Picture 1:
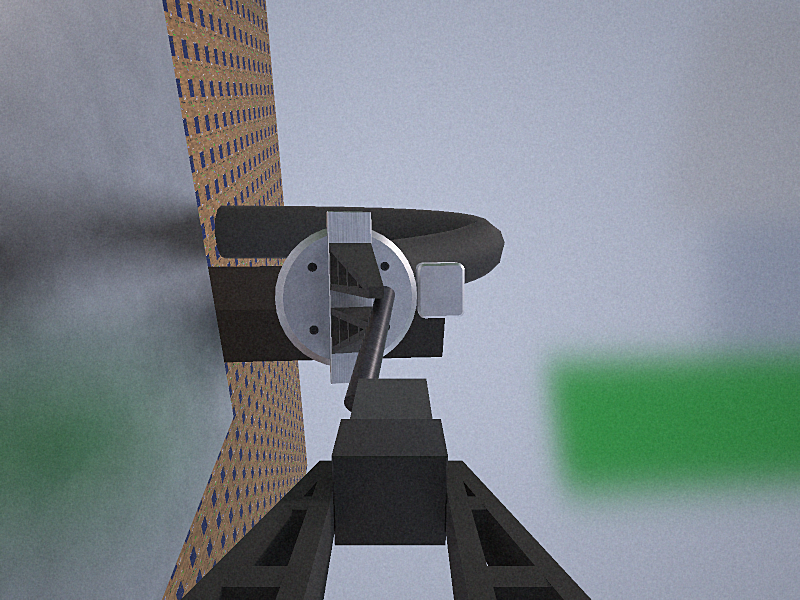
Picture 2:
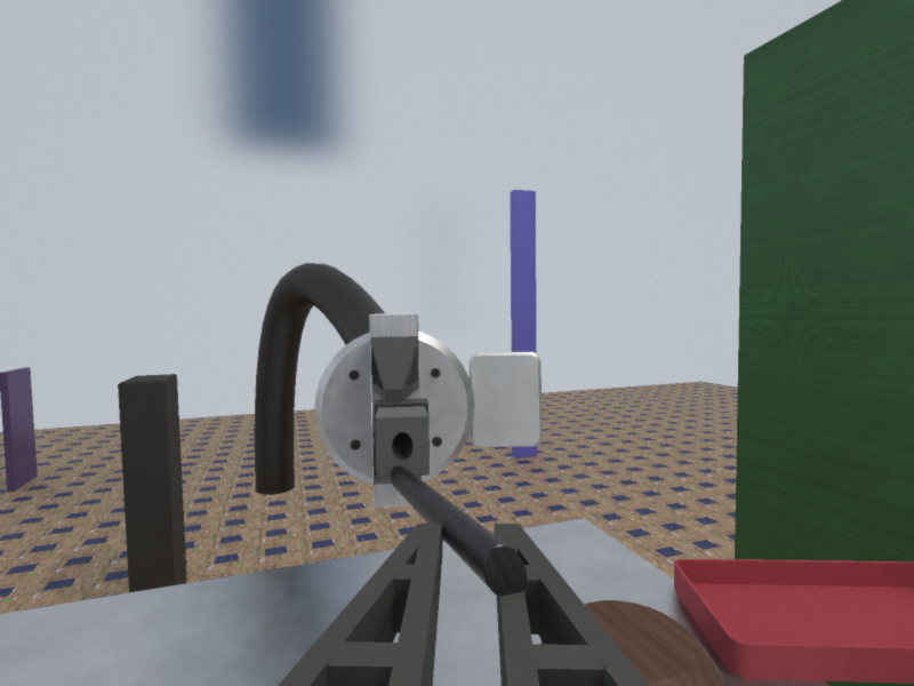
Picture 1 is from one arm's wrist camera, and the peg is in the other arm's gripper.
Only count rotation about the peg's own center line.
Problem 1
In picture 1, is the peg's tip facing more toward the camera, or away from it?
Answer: toward
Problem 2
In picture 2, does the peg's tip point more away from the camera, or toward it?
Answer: away
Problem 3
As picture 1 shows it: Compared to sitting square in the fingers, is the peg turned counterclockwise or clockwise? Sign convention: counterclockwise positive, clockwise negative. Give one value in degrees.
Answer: -28
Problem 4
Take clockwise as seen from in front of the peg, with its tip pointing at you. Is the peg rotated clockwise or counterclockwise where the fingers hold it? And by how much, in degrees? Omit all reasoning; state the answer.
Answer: 28° clockwise
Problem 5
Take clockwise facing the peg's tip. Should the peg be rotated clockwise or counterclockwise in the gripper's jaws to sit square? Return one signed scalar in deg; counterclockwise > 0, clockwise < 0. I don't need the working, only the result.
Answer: 28
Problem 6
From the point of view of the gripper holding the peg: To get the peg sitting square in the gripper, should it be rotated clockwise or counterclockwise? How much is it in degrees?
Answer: 28° clockwise
